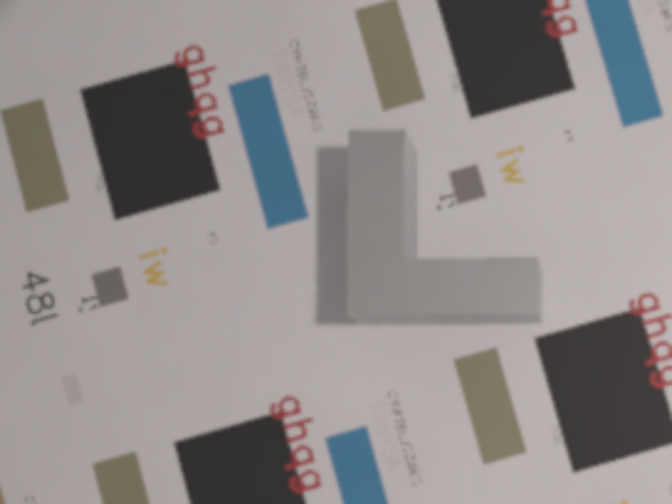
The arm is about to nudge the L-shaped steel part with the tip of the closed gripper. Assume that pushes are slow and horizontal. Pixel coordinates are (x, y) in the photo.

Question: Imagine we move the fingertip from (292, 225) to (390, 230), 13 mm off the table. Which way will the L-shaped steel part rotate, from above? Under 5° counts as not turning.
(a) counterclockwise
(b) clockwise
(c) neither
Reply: b

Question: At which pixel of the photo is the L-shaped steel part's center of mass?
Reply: (421, 255)
